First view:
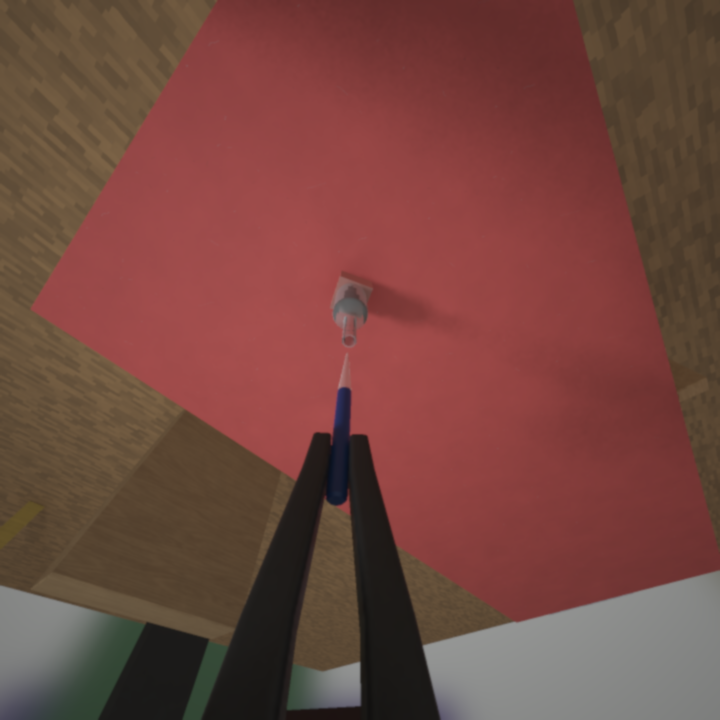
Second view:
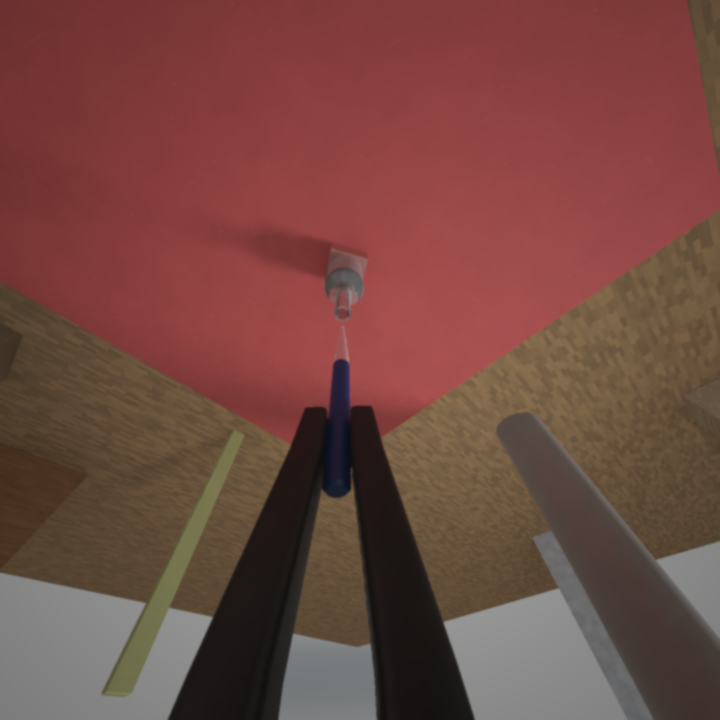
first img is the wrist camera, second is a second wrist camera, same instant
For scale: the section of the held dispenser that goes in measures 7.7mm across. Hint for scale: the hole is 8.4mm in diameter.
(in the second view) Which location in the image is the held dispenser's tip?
(342, 326)
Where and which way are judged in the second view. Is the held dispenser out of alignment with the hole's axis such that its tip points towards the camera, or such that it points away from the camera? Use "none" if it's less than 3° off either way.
none
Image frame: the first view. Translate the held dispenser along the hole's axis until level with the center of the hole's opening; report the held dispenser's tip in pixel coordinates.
(348, 341)
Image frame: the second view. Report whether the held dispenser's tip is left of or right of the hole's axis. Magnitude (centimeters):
right, 0.08 cm
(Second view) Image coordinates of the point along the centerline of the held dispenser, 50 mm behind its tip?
(341, 373)
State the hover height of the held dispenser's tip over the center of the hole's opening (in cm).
1.98 cm
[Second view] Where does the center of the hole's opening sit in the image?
(342, 314)
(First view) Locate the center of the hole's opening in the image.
(349, 341)
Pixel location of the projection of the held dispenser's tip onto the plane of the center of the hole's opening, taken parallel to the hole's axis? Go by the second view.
(343, 314)
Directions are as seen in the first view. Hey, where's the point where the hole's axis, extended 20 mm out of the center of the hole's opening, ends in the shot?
(348, 353)
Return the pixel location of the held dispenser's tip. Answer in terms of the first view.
(347, 353)
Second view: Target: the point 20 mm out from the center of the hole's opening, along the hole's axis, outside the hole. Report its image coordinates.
(341, 326)
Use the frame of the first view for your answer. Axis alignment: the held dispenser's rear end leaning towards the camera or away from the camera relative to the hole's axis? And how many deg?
away, 1°
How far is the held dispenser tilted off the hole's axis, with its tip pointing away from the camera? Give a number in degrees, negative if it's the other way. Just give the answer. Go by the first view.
-1
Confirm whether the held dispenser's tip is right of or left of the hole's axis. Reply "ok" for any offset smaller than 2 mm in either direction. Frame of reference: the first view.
ok
